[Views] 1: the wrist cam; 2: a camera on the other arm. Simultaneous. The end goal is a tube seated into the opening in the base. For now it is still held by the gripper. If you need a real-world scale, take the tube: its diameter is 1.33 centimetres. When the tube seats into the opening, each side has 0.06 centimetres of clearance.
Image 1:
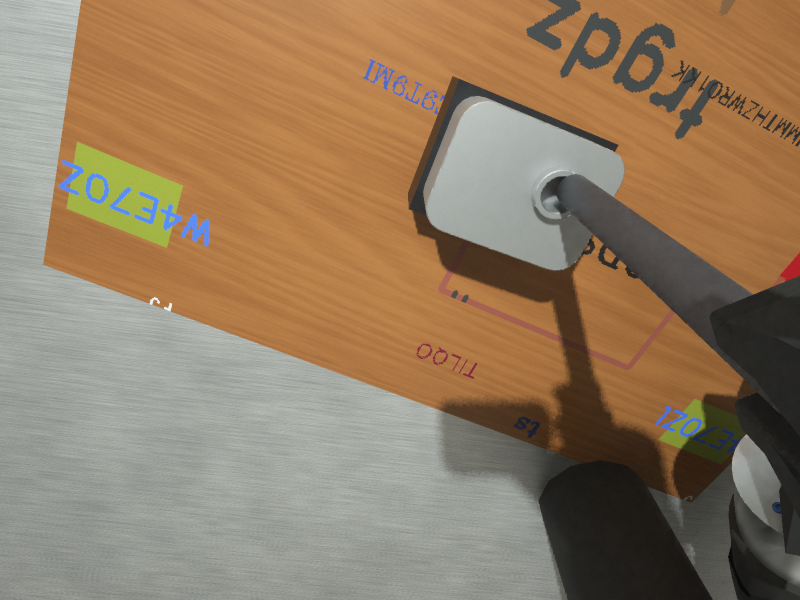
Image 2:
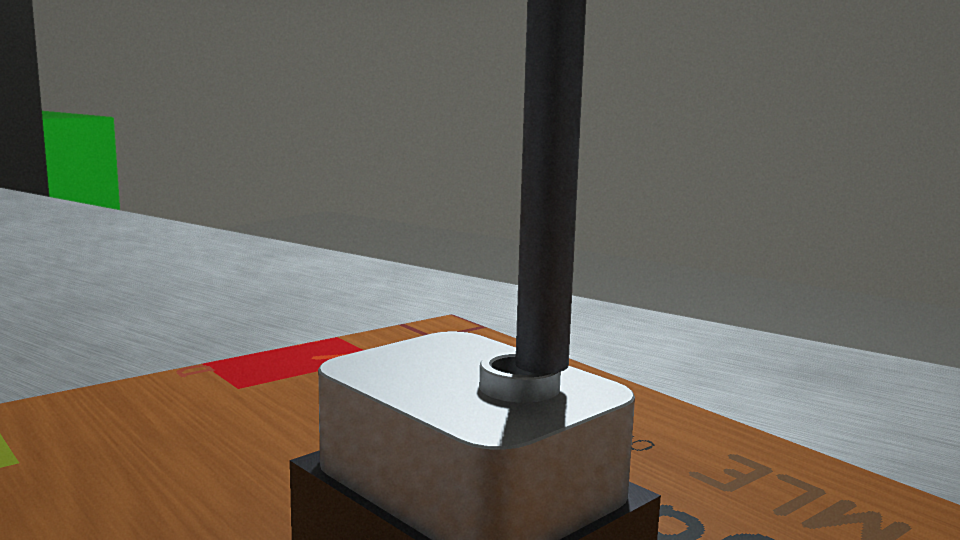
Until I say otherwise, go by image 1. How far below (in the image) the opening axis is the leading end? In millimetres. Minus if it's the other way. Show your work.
Leading end at [573, 190], opening at [559, 195]
Gap along the axis ≈ 0.2 mm
Pushed straight in, it lands at [573, 190]
Its miss has a component of 4.8 px up in the image
Scale that way ≈ 2.48 px/mm
Offset = 4.8 / 2.48 = 1.9 mm
Final answer: -1.9

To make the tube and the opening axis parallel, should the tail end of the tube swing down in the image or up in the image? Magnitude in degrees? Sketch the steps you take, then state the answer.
Leading end at [573, 190]
50 mm back along its center line: [623, 231]
If it were straight, that would be at [623, 230]
The difference has a component of 1.6 px down in the image
At about 3.13 px/mm, that's 1.6 / 3.13 = 0.5 mm
Its tail end leans asin(0.5 / 50) = 1° that way, so its leading end points up in the image
Final answer: Up, 1°

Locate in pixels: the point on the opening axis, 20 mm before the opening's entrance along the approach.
[575, 209]

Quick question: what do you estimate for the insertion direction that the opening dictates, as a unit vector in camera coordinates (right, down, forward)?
[0.00, -0.44, 0.90]

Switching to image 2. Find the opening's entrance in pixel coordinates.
[520, 363]

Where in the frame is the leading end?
[541, 364]

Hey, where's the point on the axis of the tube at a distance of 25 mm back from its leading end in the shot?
[545, 266]

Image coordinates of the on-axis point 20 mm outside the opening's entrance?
[523, 286]

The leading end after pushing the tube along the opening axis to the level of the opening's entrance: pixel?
[541, 365]
